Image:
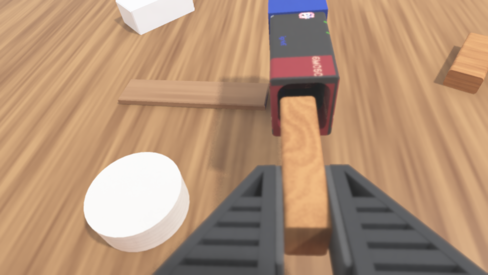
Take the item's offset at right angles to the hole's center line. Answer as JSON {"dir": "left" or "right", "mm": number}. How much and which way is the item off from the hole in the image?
{"dir": "left", "mm": 2}
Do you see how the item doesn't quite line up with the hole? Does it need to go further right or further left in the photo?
It needs to go further right.
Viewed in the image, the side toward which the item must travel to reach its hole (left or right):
Right
